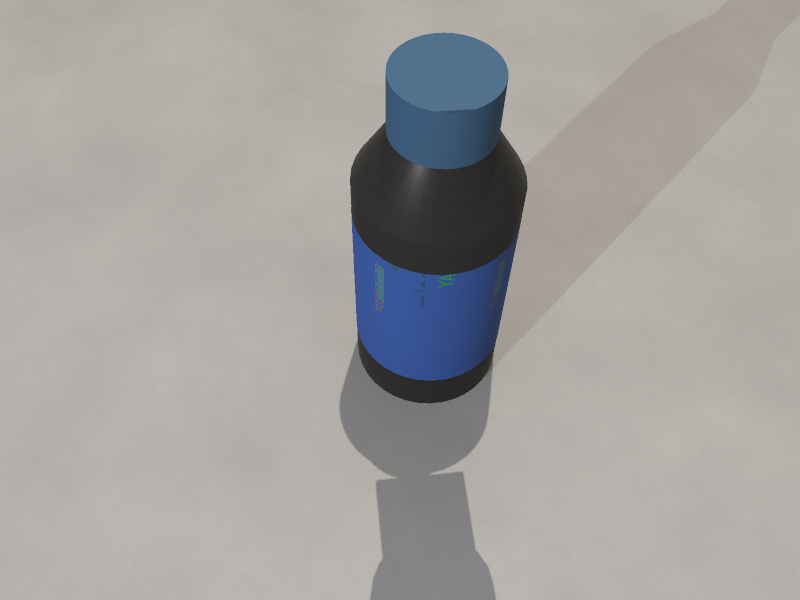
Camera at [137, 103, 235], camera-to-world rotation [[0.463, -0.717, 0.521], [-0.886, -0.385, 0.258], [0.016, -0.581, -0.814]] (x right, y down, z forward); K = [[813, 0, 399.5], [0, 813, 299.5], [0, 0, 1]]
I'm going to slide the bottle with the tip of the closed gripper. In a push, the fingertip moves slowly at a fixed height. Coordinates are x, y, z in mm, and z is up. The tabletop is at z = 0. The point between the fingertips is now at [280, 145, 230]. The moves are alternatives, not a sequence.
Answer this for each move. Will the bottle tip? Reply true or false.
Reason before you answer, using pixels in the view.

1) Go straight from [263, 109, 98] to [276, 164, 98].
Center of mass: [433, 251]
Path: [631, 240] to [434, 123]
The push is 98 mm up, and the edge of the base is 23 mm past the center of mass.
Tipping takes table friction over about 0.2, and most tables have more.
Answer: true

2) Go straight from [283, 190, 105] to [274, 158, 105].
Center of mass: [433, 251]
Path: [354, 49] to [457, 113]
The push is 105 mm up, and the edge of the base is 23 mm past the center of mass.
Tipping takes table friction over about 0.2, and most tables have more.
Answer: true
